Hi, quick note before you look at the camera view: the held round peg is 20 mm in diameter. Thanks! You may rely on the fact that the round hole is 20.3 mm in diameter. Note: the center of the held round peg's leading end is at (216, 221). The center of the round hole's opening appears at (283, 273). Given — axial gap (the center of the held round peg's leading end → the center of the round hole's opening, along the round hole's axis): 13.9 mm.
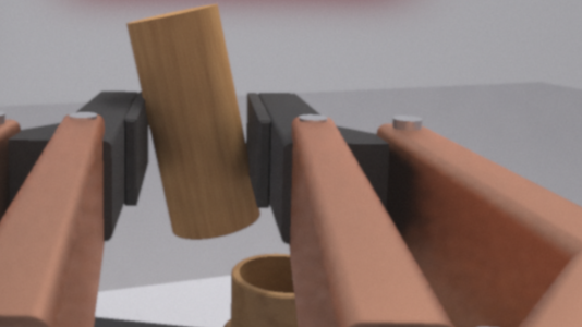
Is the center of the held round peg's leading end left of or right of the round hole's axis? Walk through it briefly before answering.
Tip at (216, 221), round hole at (283, 273)
Gap along the axis ≈ 13.9 mm
Pushed straight in, it lands at (215, 280)
Its miss has a component of 67.6 px left
Scale that way ≈ 4.41 px/mm
Offset = 67.6 / 4.41 = 15.3 mm
Final answer: Left
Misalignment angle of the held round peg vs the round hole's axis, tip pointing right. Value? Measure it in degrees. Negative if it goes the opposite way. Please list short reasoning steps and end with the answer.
Tip at (216, 221)
30 mm back along its center line: (188, 90)
If it were straight, that would be at (217, 88)
The difference has a component of 29.4 px left
At about 4.59 px/mm, that's 29.4 / 4.59 = 6.4 mm
Its tail end leans asin(6.4 / 30) = 12° that way, so its tip points right
Final answer: 12
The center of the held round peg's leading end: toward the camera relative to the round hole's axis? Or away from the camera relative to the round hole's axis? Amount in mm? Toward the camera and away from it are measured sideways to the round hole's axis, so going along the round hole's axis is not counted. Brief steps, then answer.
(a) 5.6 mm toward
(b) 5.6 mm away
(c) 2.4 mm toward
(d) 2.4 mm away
Tip at (216, 221), round hole at (283, 273)
Gap along the axis ≈ 13.9 mm
Pushed straight in, it lands at (215, 280)
Its miss has a component of 10.5 px toward the camera
Scale that way ≈ 1.87 px/mm
Offset = 10.5 / 1.87 = 5.6 mm
Final answer: a
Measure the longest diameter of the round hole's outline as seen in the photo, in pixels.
89 px
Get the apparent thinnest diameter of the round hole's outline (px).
36 px
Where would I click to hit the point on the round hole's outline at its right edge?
(327, 275)
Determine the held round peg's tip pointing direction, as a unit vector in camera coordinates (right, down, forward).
[0.21, 0.97, 0.12]
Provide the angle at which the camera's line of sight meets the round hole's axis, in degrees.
66°
